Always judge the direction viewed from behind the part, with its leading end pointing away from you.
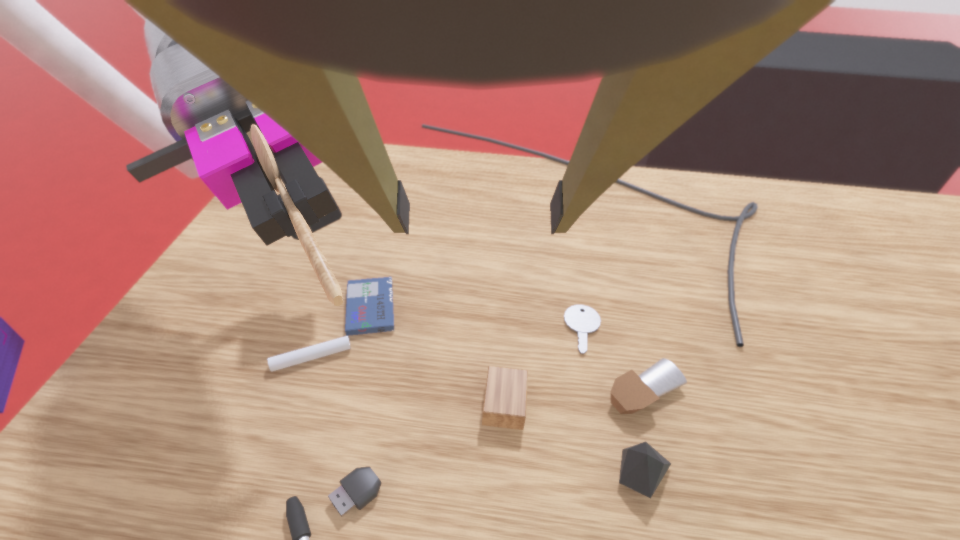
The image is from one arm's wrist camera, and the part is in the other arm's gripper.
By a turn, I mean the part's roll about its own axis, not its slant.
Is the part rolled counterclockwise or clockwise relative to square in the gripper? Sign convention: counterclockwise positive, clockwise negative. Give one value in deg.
14.5
